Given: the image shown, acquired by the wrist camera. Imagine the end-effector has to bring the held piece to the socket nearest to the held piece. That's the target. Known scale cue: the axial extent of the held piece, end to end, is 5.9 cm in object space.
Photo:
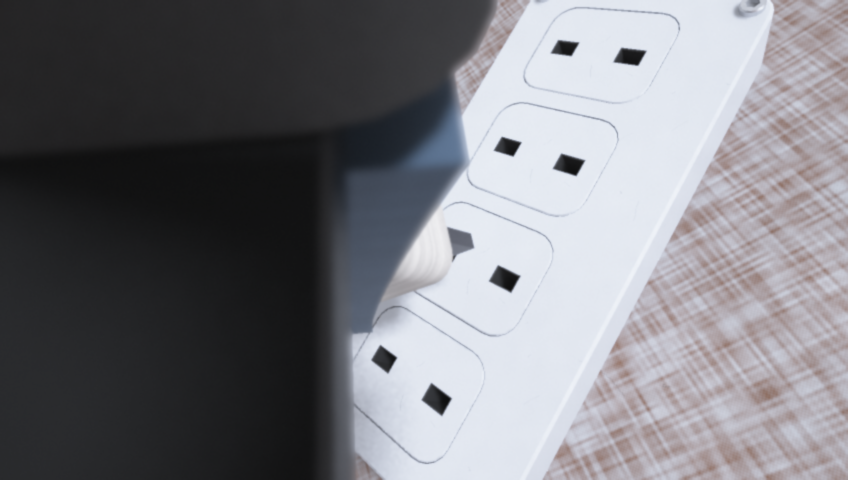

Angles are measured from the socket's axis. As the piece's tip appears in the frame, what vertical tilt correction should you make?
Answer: Tip tilted down

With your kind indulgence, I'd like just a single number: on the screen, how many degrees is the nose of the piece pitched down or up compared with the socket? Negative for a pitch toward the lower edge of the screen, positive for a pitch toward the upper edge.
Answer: +12.2°

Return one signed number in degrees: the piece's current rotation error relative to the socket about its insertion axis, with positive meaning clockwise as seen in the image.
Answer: -40.9

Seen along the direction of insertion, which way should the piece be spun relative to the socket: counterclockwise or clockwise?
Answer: It should be spun clockwise.

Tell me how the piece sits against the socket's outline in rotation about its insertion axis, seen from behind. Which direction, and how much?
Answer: Counterclockwise, 40.9 degrees

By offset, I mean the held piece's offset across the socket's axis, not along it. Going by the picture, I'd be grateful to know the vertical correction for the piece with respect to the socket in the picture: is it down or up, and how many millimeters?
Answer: Up, 5.1 mm

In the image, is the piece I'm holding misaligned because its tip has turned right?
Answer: Yes

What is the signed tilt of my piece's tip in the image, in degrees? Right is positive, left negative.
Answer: 8.6°

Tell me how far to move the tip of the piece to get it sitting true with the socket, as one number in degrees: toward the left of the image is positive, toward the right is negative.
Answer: 8.6°

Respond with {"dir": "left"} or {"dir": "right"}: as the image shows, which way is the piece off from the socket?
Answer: {"dir": "left"}

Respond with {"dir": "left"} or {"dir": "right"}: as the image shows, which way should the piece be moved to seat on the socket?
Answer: {"dir": "right"}
